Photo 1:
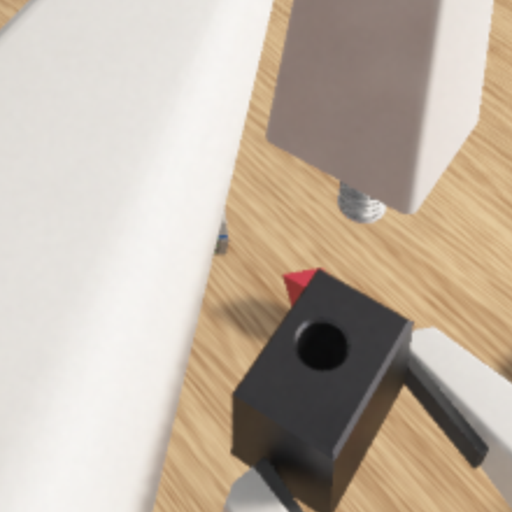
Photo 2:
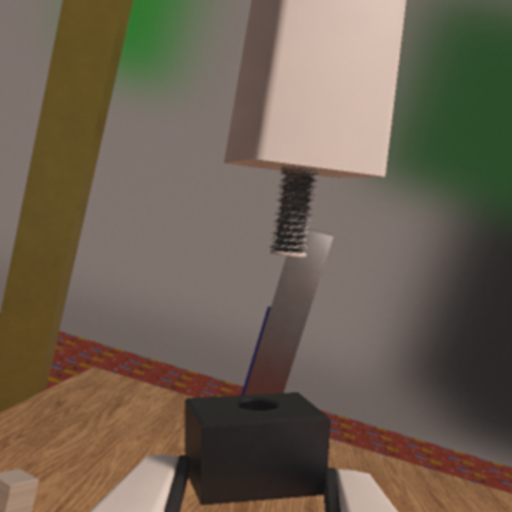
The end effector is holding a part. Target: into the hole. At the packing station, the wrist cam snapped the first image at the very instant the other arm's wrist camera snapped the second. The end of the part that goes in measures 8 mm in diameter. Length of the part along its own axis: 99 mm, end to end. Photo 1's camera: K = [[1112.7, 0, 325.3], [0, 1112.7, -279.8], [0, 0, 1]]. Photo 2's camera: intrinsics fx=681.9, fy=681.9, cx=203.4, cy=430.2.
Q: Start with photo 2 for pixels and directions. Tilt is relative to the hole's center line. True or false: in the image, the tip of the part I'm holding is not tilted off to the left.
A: False
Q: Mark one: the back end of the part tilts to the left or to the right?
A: right
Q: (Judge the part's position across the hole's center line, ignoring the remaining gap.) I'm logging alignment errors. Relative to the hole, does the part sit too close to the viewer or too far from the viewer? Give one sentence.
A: It sits too close to the viewer.
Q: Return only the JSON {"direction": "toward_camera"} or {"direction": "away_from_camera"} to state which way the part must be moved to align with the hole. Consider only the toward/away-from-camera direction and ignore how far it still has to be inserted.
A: {"direction": "away_from_camera"}
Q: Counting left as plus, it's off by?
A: -5.0 mm
